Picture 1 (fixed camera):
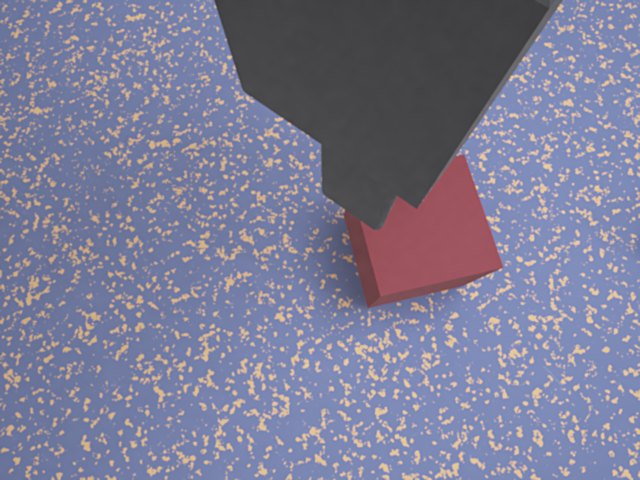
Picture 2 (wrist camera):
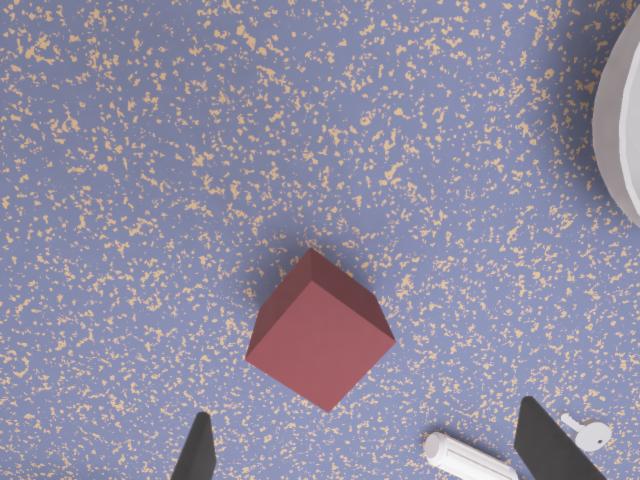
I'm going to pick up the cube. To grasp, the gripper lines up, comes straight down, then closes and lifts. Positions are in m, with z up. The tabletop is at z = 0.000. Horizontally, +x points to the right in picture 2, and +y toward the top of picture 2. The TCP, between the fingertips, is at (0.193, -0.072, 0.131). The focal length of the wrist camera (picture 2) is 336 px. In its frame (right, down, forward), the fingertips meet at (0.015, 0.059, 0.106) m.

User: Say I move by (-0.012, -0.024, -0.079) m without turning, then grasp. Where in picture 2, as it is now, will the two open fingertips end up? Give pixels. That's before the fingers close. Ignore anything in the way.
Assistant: (234, 353) and (404, 345)

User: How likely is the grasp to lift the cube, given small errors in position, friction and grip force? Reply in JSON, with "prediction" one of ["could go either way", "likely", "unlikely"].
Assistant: {"prediction": "likely"}

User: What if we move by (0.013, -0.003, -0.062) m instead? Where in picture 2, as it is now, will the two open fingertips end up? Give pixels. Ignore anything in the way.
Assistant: (274, 335) and (465, 327)
